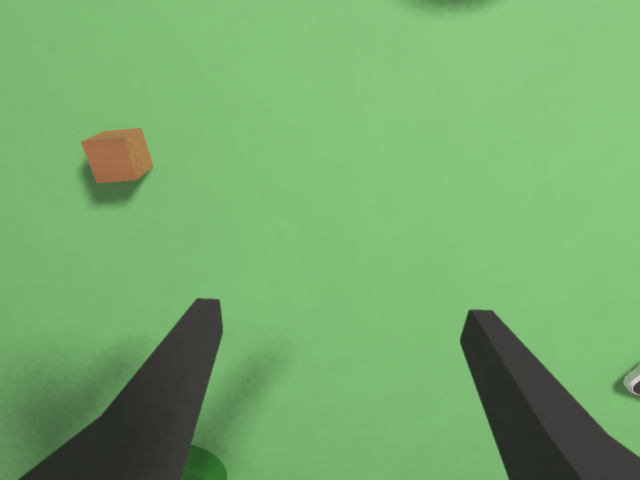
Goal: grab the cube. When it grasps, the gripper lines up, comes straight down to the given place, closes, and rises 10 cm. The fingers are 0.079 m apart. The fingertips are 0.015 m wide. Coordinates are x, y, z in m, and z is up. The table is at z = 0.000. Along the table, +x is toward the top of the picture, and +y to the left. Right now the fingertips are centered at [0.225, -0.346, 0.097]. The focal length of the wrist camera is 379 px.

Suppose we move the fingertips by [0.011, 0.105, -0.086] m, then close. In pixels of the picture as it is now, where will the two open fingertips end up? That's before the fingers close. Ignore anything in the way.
[53, 183] and [208, 190]

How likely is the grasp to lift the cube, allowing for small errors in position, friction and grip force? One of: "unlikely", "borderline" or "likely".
borderline
